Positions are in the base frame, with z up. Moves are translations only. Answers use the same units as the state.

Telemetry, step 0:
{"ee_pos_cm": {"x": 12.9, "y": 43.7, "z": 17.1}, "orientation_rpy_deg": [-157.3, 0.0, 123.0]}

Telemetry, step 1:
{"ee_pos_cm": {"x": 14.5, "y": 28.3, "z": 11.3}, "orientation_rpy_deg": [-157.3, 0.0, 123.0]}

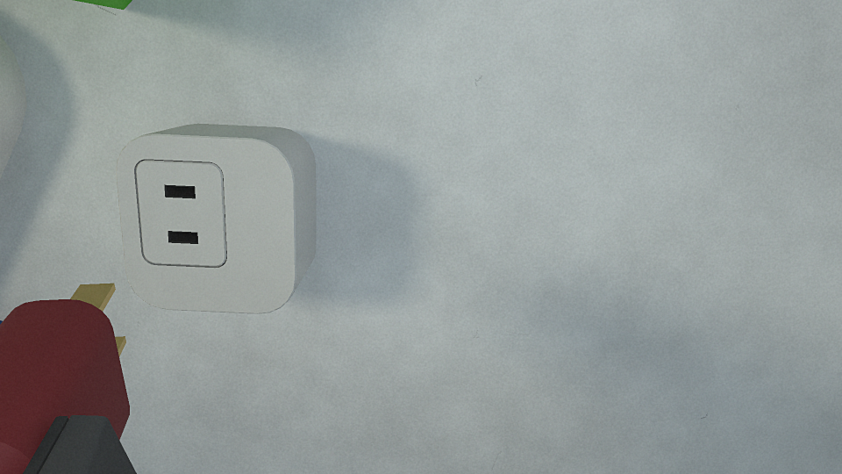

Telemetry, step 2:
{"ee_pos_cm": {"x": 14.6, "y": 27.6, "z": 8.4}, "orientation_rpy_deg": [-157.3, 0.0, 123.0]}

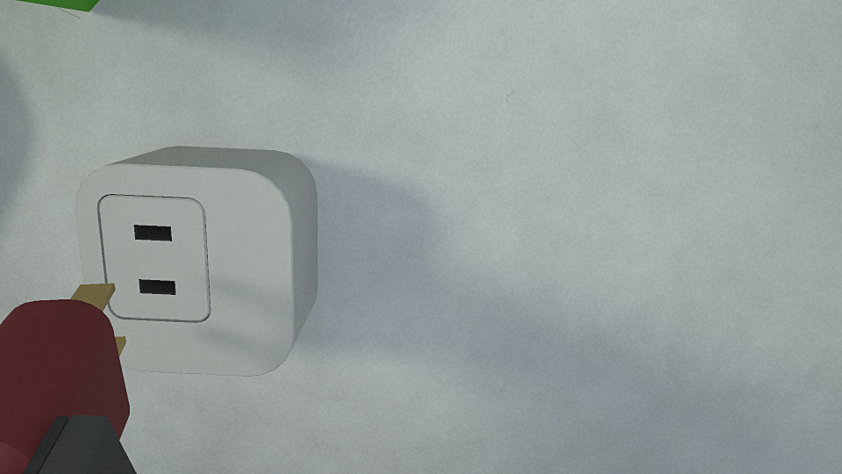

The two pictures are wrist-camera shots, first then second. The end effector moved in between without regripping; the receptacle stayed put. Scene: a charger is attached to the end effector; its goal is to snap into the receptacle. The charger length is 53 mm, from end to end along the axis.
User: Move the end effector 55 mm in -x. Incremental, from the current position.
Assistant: {"x": -5.5, "y": 0.0, "z": 0.0}

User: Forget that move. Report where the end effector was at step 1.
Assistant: {"x": 14.5, "y": 28.3, "z": 11.3}

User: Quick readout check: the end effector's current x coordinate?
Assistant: 14.6 cm
